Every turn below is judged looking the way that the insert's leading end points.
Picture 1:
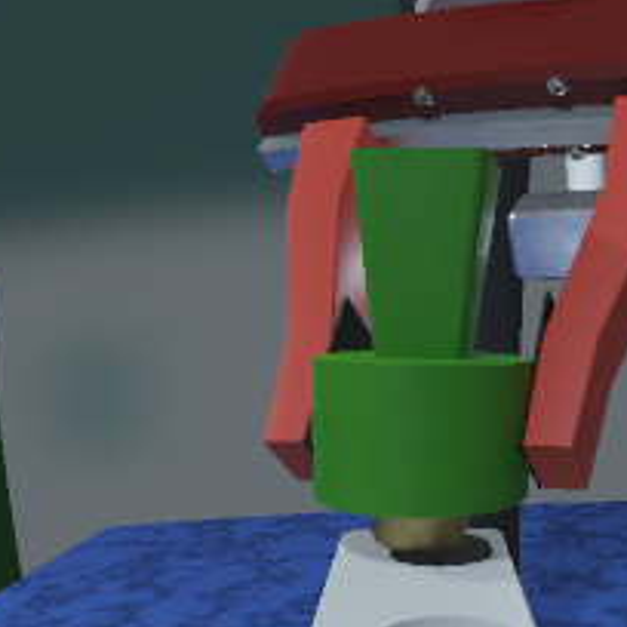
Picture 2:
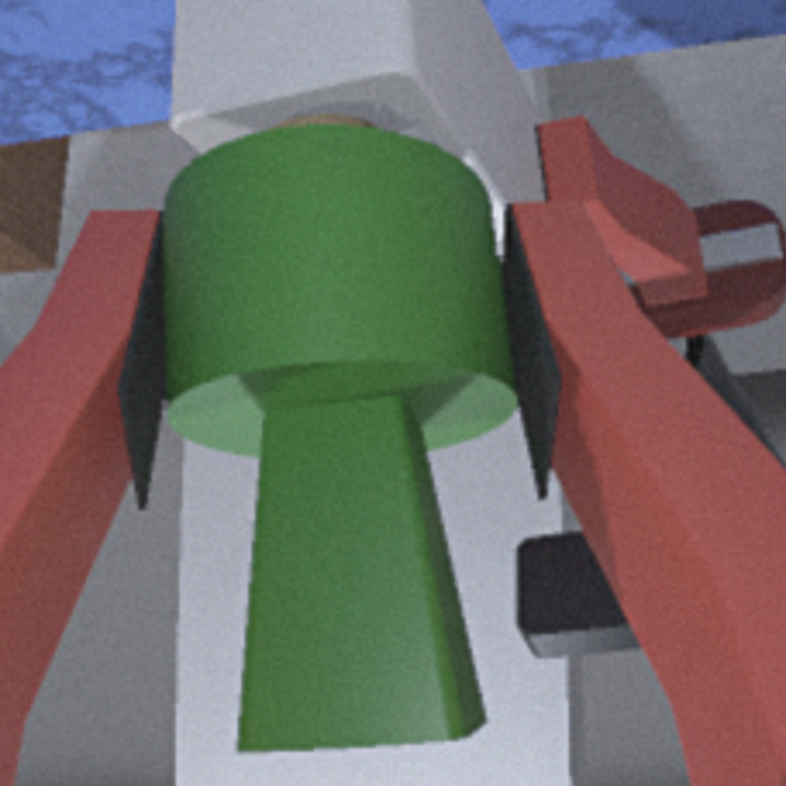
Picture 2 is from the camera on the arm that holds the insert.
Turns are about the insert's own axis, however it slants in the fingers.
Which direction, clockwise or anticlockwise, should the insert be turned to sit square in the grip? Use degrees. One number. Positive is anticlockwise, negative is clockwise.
-12
